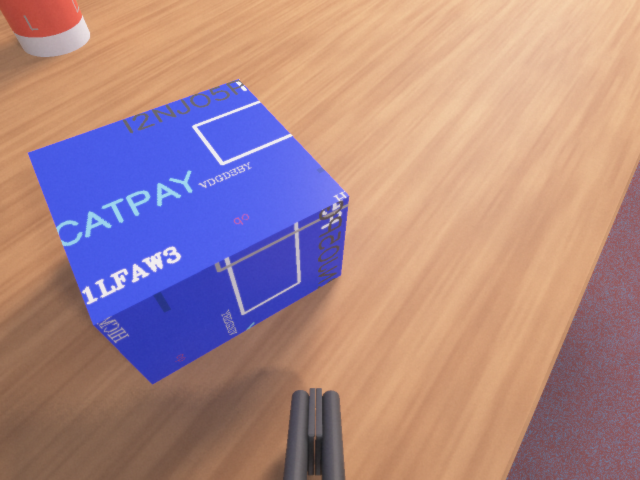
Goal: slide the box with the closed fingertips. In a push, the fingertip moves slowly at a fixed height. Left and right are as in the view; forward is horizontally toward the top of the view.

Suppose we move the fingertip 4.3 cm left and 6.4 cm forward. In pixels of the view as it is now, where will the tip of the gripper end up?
(224, 263)

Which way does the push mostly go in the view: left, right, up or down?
up

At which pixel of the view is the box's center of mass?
(198, 219)

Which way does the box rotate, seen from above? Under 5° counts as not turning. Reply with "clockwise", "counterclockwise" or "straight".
straight
